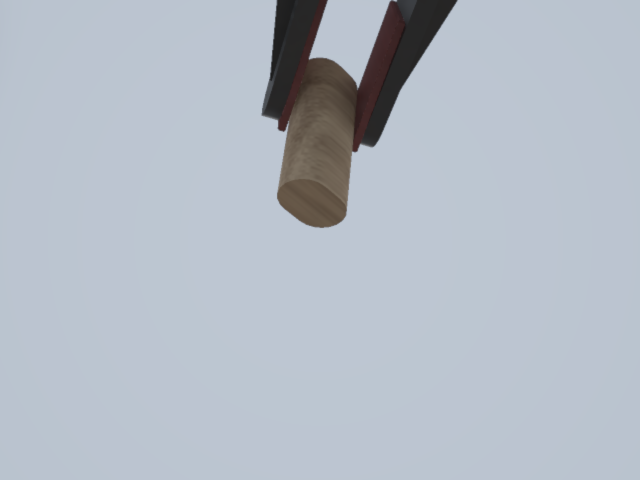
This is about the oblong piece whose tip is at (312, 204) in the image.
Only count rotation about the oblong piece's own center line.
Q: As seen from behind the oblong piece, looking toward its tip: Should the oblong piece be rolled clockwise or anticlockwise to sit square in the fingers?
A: clockwise
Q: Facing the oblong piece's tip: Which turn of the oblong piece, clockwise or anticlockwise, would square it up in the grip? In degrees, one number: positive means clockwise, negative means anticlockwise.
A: -31.1
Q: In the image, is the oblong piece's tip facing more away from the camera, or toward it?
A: toward
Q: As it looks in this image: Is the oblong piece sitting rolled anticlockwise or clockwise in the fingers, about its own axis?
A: clockwise
